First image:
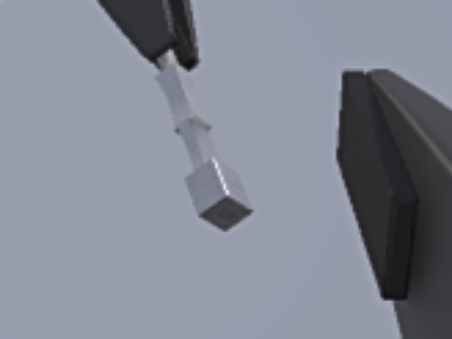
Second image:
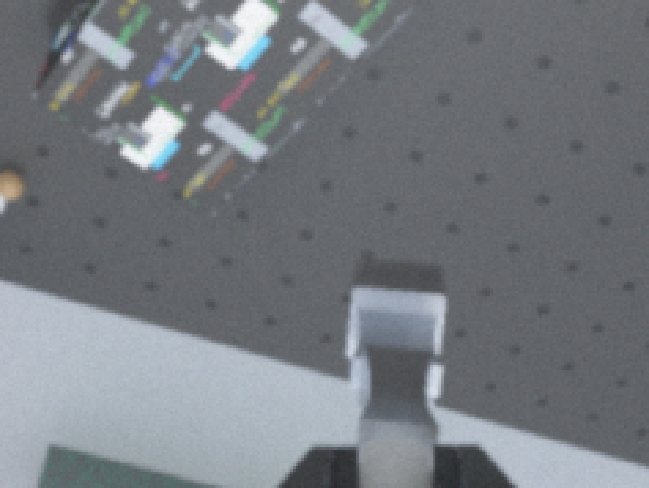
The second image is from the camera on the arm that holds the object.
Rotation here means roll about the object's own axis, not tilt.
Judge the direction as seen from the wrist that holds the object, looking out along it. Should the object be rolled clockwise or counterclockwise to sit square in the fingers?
counterclockwise
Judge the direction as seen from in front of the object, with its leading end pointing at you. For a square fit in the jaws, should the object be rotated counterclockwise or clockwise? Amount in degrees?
clockwise, 6°
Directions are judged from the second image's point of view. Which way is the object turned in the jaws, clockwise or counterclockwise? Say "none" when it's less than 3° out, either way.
clockwise
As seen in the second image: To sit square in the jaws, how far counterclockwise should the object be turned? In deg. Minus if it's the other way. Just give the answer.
6
